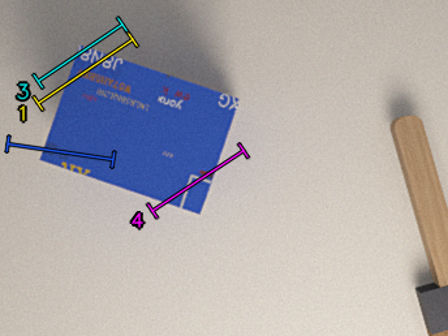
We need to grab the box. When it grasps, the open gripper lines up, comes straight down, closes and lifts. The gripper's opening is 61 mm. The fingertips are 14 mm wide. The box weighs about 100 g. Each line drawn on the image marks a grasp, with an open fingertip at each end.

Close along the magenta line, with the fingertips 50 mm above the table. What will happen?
It slips out as the fingers close.
